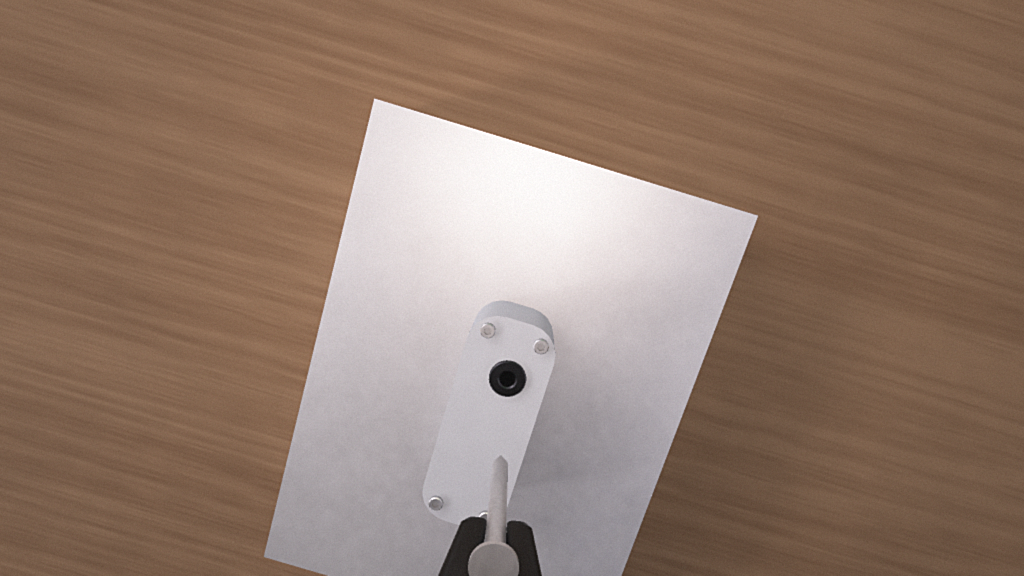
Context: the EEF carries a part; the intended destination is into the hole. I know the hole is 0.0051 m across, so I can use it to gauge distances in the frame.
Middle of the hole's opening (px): (507,379)
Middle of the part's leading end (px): (500,456)
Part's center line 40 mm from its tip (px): (495,541)
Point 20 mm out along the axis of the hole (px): (503,404)
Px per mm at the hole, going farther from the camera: 3.1
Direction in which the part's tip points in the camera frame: [0.01, -0.10, 0.99]
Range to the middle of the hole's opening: 17.8 cm
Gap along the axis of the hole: 32.0 mm
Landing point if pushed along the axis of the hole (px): (506,407)
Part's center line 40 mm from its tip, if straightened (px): (488,557)

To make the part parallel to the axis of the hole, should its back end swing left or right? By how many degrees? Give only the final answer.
Left, 1.3°

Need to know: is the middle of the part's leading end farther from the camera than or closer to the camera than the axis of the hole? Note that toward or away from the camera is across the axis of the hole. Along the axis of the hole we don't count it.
Farther

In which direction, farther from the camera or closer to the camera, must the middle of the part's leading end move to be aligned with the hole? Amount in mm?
Closer, 8.9 mm

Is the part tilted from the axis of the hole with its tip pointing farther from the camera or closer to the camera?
Farther
